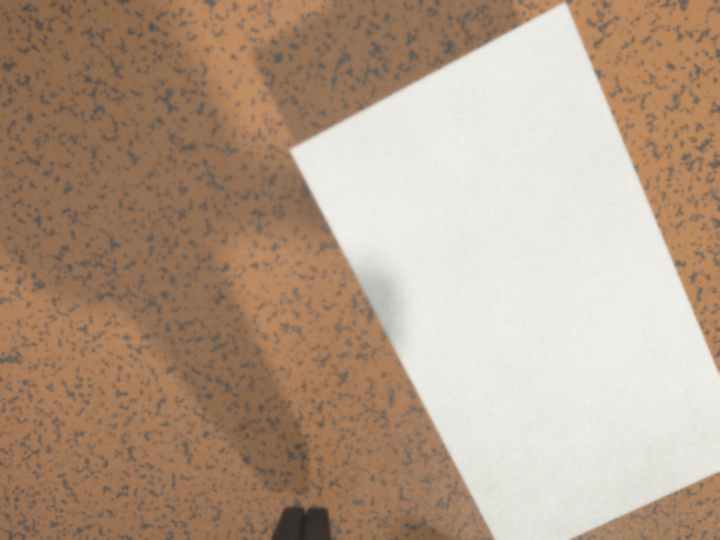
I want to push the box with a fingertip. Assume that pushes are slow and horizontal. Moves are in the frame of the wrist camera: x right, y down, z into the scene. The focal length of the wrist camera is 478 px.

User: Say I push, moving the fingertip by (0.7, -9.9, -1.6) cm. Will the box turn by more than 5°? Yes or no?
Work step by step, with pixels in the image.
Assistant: The push goes from (306, 528) to (330, 77).
In the image, it goes mostly up.
The center of mass is at (516, 299).
The push's line passes left of the center of mass.
Pushing up, left of the center of mass, turns it clockwise.
Answer: Yes
